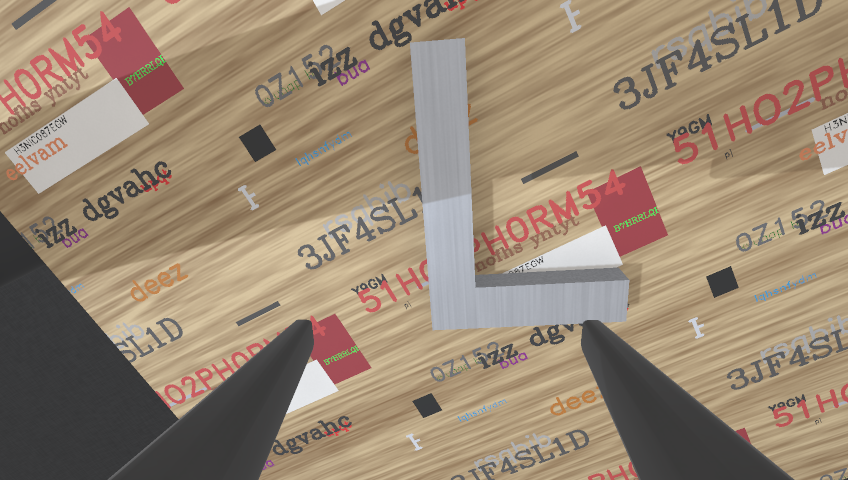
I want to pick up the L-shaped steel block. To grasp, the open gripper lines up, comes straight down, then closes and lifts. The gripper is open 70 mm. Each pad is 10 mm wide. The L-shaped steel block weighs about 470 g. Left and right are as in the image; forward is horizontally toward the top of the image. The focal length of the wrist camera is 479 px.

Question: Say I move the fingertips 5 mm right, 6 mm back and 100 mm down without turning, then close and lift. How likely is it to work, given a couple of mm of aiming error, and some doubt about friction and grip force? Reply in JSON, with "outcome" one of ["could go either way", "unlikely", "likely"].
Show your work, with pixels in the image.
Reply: Open fingertips: [379, 231] and [531, 230]
Their height above the table: 5 mm
Way in: clear.
The fingers overlap it by 9 mm from their tips.
Width at the pads: 21 mm
Once gripped, the pads press on it head-on.
Weight: about 470 g
Center of mass: [484, 233], 16 mm horizontally from the middle of where it's gripped
The pads can hold that.
Answer: {"outcome": "likely"}

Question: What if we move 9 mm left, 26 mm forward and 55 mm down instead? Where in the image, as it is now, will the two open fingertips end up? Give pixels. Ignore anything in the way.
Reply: [322, 186] and [522, 184]

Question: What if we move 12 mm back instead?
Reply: [316, 372] and [576, 374]
